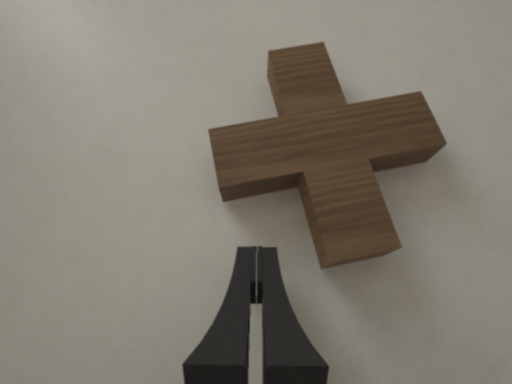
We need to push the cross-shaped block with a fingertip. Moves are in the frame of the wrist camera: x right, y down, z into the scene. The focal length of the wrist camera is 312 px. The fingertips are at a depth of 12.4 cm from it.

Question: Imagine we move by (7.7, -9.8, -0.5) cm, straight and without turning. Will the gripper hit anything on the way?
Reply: Yes

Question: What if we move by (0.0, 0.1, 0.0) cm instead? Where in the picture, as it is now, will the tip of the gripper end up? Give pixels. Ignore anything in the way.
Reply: (256, 257)

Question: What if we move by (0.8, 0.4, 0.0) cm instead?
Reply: (277, 265)

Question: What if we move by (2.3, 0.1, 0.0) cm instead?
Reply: (314, 258)
